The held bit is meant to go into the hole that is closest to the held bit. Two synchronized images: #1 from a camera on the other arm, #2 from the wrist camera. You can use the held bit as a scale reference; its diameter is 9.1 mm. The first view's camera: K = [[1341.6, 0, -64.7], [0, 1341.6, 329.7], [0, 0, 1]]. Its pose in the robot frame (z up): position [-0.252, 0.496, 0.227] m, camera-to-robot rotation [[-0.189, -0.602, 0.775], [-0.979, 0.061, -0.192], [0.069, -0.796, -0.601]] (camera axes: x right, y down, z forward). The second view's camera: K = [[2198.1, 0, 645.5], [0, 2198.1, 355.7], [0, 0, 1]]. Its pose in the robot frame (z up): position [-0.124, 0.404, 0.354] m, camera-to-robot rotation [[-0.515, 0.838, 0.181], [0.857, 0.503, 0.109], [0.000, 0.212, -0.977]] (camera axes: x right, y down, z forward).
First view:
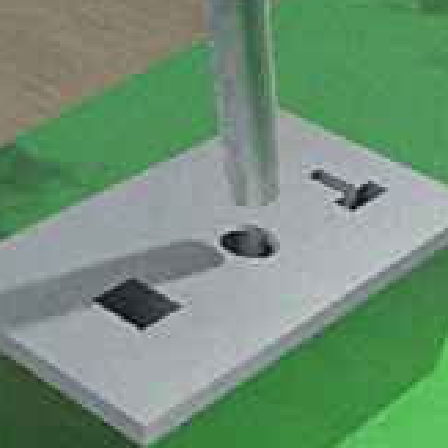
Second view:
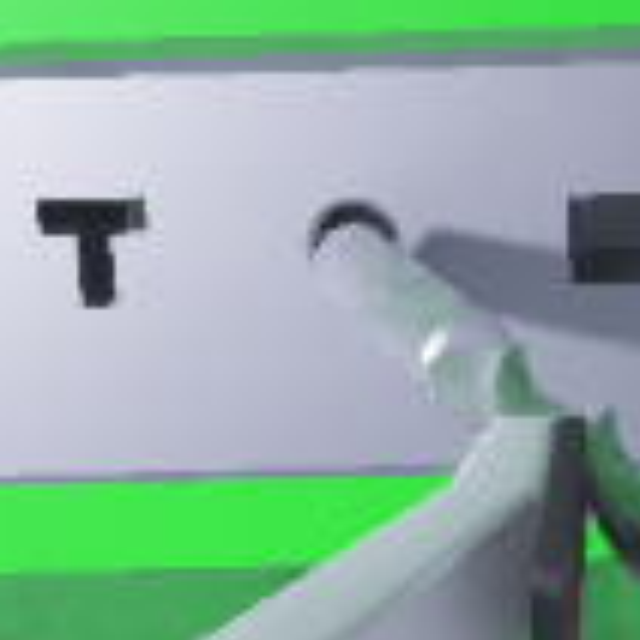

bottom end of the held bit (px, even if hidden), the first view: (254, 192)
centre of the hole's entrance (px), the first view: (247, 240)
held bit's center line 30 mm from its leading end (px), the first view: (241, 54)
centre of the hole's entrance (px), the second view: (354, 246)
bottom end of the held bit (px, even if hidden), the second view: (351, 263)
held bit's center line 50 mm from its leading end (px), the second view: (486, 376)
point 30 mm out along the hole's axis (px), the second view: (316, 293)
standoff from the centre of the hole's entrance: 10.0 mm
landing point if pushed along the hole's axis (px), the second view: (363, 248)
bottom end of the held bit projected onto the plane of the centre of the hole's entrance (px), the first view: (242, 241)

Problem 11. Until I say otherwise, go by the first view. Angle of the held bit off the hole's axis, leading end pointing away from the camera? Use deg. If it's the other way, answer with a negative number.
+17

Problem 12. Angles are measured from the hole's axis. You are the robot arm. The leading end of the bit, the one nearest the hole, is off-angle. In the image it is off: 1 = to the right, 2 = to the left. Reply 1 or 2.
1

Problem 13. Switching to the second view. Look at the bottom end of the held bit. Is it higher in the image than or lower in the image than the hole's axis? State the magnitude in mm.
lower, 0.3 mm
